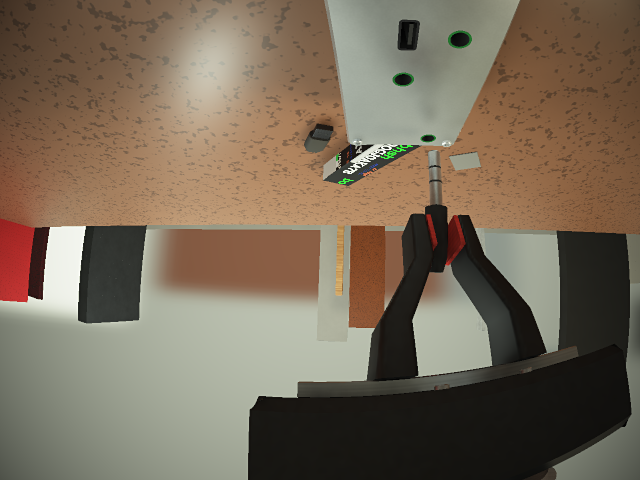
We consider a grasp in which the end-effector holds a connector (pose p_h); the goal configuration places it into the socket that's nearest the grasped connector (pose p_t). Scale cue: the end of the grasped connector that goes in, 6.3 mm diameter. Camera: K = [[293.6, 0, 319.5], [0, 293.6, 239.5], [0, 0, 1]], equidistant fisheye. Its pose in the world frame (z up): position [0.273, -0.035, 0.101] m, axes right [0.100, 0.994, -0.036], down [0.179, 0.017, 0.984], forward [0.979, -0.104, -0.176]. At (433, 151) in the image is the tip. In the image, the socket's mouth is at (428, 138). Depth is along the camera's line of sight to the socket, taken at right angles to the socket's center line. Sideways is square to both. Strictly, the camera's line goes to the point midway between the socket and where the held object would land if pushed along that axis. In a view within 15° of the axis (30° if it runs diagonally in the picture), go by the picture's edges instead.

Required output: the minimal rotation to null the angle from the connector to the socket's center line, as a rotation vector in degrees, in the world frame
[-2, -1, 0]

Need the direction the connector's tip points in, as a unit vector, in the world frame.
[-0.02, 0.04, -1.00]

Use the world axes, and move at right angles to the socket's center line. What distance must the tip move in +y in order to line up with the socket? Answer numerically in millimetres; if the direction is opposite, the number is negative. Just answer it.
-0.8

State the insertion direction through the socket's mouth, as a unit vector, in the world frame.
[0.00, 0.00, -1.00]

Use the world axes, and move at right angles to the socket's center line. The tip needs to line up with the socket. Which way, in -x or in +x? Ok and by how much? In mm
+x, 4.8 mm

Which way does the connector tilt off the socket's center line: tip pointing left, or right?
right

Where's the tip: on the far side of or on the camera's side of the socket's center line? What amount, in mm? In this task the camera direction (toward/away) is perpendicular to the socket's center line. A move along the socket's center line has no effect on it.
camera's side, 4.4 mm

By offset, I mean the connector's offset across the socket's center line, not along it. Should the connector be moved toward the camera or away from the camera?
away from the camera

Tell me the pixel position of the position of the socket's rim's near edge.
(427, 135)

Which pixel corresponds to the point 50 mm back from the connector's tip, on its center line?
(436, 249)

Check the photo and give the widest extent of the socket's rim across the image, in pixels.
13 px

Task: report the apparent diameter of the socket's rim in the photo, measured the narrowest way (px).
6 px

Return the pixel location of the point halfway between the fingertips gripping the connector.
(435, 226)

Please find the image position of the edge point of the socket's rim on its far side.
(428, 141)

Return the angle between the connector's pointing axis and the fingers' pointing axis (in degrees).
24 degrees

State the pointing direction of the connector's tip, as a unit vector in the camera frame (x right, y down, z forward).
[0.07, -0.99, 0.15]

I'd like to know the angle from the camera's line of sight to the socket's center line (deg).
60 degrees

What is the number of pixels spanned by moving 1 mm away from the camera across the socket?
0.9

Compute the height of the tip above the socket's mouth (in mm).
10.6 mm

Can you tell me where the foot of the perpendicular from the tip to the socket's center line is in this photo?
(430, 155)

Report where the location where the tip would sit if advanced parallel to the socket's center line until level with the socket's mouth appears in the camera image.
(431, 134)
